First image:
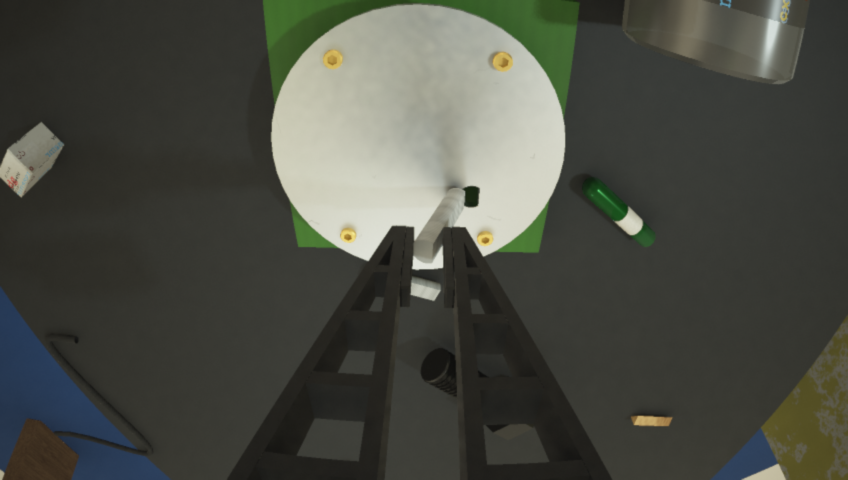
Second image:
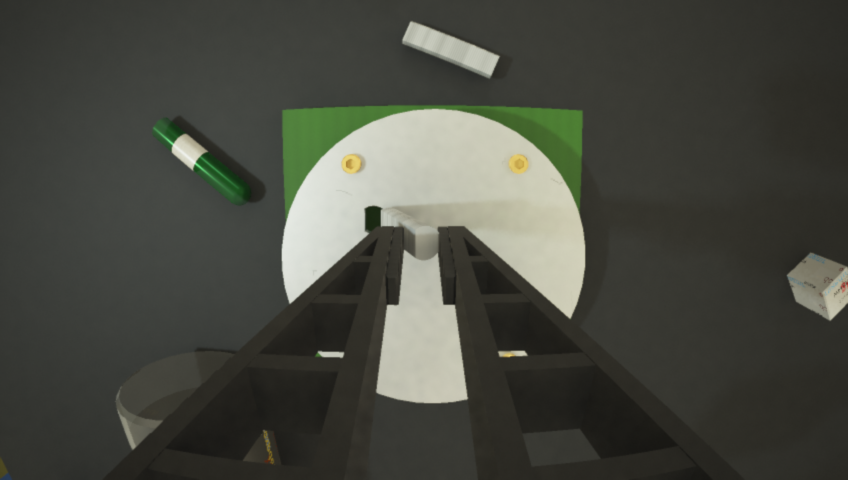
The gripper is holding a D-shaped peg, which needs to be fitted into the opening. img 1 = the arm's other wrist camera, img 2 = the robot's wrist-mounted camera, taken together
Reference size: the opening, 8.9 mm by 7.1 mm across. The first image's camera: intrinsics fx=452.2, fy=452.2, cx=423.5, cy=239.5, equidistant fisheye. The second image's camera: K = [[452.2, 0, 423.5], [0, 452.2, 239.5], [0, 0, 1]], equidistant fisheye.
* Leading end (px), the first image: (457,198)
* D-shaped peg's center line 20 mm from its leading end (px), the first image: (438,230)
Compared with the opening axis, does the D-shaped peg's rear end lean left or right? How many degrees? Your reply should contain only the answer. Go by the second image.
20° right
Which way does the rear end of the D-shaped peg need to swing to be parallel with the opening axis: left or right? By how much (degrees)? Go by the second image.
20° left
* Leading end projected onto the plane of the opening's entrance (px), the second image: (389,220)
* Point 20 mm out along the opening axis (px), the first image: (475,231)
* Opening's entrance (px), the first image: (471,197)
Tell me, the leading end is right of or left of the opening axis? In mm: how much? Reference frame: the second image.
5 mm right
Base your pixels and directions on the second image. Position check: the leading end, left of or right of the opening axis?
Right
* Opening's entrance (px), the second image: (373,220)
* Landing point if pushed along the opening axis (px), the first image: (457,196)
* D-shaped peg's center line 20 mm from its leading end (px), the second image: (409,233)
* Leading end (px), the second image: (388,221)
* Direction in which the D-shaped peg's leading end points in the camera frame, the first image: [0.36, -0.55, 0.75]
